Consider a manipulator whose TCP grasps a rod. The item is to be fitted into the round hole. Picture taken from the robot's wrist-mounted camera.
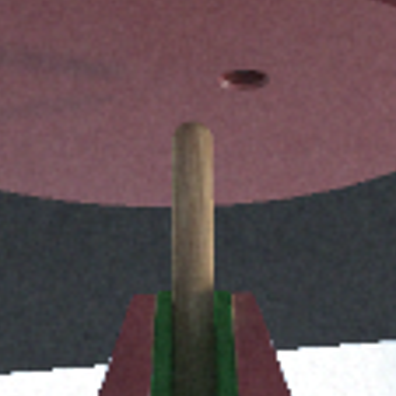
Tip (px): (191, 122)
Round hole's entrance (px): (244, 80)
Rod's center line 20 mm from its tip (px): (193, 254)
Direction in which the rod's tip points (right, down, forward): [-0.01, -0.97, 0.24]
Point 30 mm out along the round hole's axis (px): (248, 278)
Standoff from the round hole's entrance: 6 mm
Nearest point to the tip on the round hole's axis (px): (245, 120)
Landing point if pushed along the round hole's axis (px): (191, 82)
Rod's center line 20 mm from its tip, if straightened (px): (193, 254)

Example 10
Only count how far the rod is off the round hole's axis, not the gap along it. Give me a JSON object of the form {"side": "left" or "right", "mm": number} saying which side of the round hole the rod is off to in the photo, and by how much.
{"side": "left", "mm": 8}

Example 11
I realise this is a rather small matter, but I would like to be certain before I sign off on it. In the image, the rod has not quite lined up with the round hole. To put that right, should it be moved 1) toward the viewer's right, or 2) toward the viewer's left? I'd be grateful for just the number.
1
